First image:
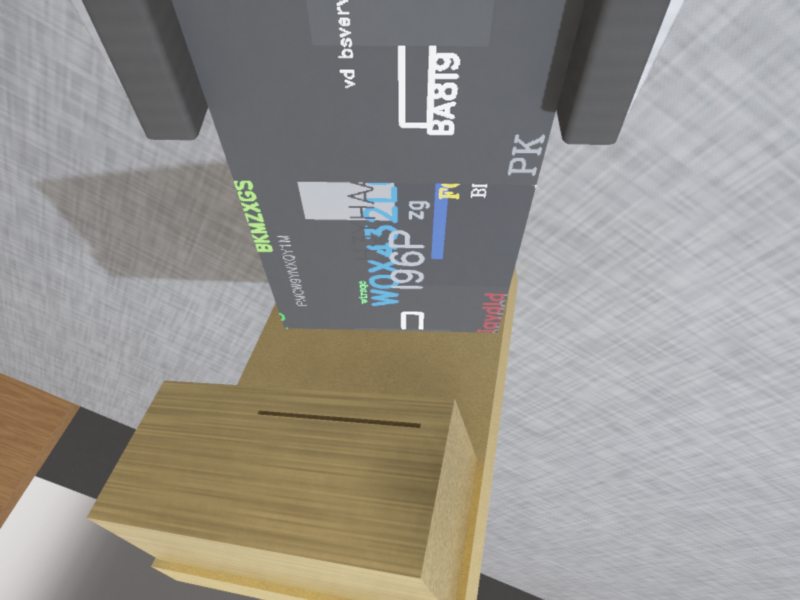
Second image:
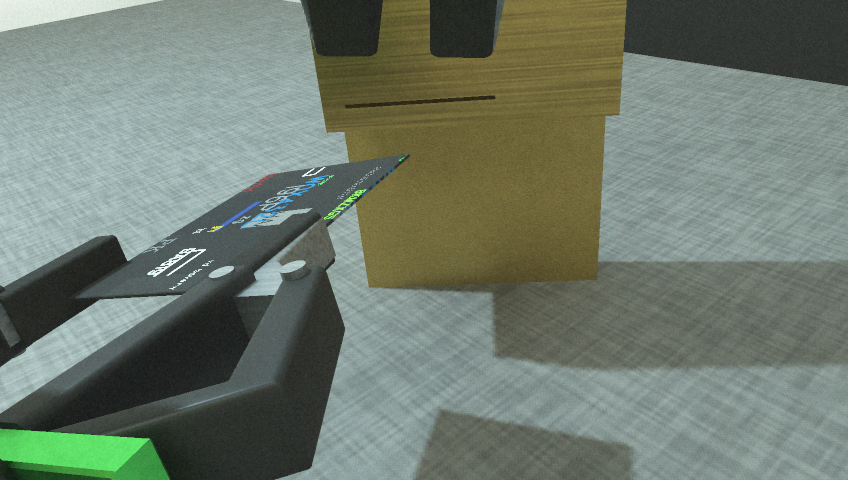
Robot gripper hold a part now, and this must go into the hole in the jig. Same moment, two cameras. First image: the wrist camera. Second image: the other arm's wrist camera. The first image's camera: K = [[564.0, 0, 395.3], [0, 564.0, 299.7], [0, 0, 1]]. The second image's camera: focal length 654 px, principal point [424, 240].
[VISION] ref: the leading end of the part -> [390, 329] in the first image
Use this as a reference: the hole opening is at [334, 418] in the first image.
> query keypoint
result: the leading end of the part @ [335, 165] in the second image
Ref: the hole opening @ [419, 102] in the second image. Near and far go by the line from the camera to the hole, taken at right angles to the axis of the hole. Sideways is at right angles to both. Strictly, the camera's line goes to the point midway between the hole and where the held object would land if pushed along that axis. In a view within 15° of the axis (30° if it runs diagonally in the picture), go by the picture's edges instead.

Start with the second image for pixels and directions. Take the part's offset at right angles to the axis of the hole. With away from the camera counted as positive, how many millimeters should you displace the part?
-18.9 mm
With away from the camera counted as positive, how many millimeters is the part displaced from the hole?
18.9 mm
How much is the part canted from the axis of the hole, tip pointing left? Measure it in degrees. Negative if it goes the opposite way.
-17
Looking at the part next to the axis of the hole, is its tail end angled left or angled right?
Left
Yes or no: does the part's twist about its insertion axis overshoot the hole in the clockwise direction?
No
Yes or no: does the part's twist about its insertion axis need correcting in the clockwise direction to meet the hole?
Yes
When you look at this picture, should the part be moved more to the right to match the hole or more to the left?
right
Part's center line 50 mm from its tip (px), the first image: [384, 185]
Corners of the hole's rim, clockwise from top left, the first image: [261, 410], [418, 423], [417, 427], [259, 414]
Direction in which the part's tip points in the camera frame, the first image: [0.01, 0.56, 0.83]
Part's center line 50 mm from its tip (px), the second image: [248, 227]
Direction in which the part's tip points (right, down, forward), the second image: [0.35, -0.42, 0.84]
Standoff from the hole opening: 33.3 mm
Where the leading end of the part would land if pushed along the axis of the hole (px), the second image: [352, 129]
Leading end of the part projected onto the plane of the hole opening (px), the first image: [421, 398]
